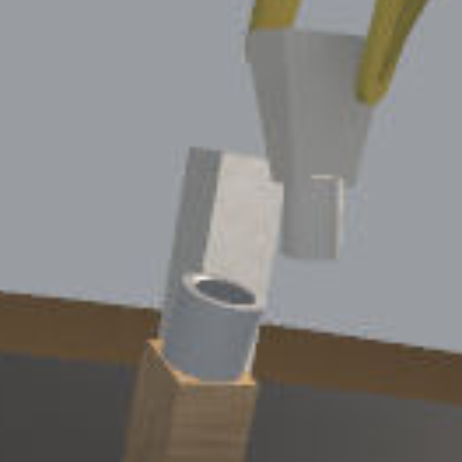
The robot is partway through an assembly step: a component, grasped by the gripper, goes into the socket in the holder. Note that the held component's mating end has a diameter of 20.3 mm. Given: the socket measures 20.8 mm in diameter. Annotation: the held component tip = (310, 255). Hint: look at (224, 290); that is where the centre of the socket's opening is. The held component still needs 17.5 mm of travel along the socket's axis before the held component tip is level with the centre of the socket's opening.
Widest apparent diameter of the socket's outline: 62 px
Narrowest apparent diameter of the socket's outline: 20 px
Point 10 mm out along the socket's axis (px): (232, 263)
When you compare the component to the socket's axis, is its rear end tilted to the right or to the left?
Left
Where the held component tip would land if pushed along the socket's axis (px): (294, 301)
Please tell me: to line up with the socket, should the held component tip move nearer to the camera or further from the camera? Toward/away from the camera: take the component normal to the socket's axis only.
Nearer
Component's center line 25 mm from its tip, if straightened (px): (332, 188)
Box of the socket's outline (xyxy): [194, 277, 253, 304]
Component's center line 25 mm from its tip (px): (313, 183)
